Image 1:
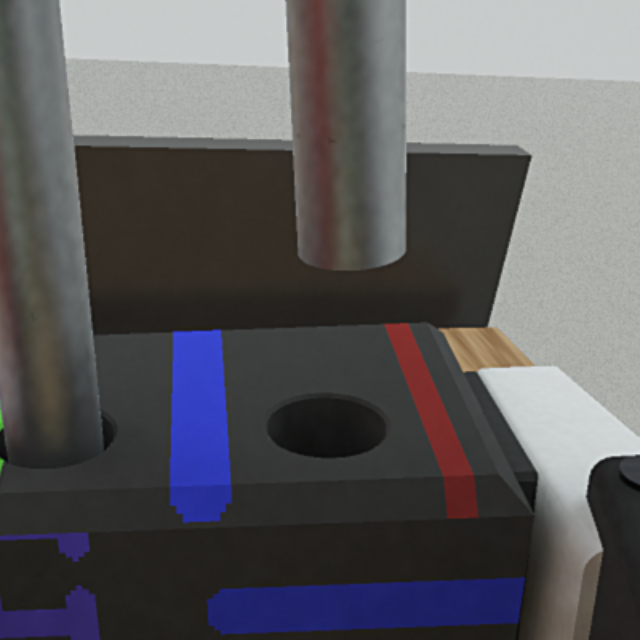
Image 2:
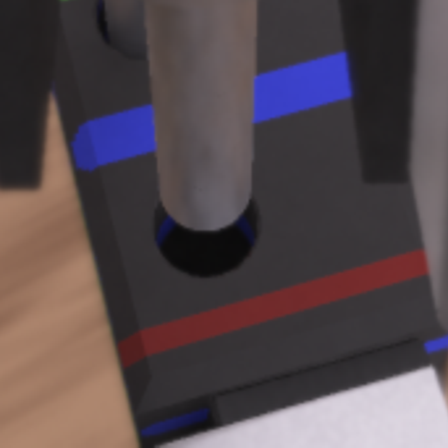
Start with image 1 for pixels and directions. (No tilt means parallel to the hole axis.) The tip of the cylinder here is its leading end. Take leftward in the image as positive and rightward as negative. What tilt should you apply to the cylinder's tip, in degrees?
3°
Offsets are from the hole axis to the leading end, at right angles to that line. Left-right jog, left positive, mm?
1.3 mm
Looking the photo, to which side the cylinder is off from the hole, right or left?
Right
